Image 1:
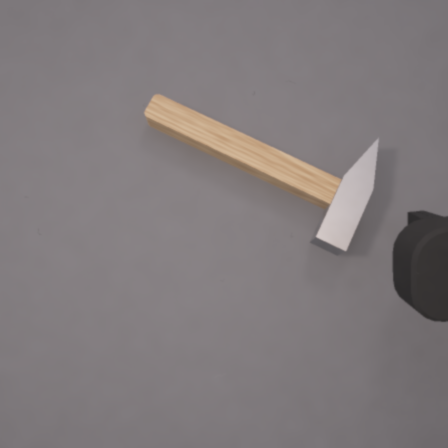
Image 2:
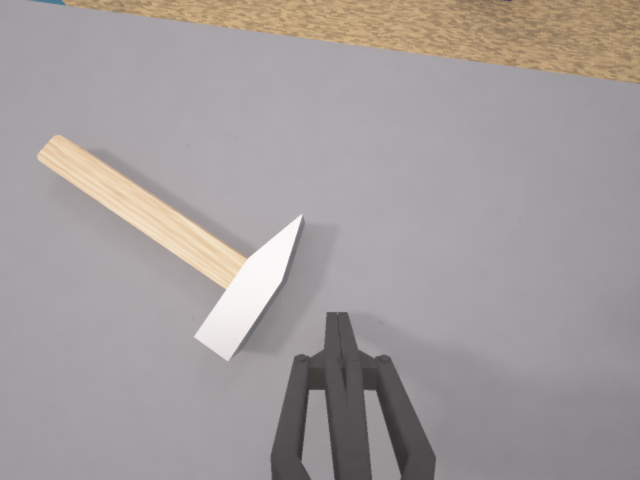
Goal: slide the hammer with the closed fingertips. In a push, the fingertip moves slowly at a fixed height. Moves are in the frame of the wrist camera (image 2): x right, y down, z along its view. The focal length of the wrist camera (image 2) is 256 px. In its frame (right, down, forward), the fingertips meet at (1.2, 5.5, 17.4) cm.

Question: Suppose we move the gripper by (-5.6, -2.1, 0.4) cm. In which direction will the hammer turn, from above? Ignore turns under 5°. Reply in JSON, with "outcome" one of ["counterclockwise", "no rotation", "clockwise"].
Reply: {"outcome": "no rotation"}

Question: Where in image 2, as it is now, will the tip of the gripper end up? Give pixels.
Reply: (256, 288)

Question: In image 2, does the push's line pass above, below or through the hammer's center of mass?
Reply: Through it
